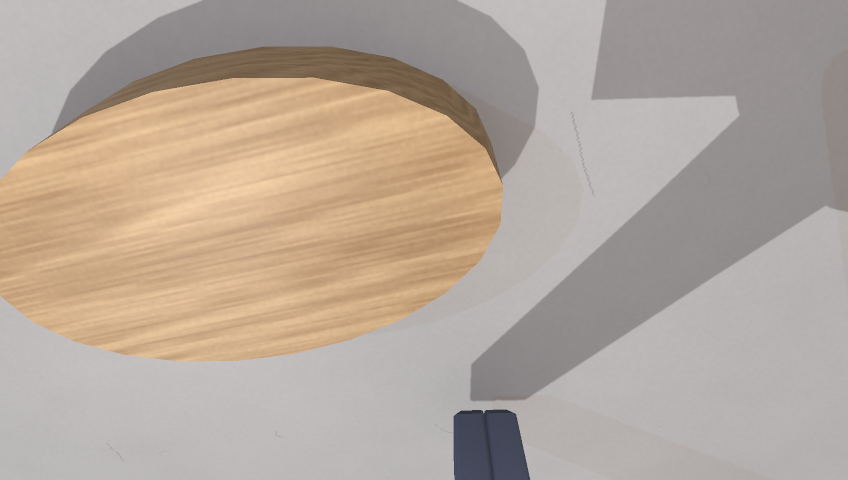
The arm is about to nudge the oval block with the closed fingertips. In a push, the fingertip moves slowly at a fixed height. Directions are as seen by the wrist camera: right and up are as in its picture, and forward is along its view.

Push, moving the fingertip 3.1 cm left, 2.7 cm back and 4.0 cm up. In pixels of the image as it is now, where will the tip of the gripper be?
[295, 226]

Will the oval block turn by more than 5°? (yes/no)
yes

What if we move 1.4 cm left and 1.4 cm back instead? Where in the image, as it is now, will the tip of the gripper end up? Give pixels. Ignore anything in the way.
[412, 453]
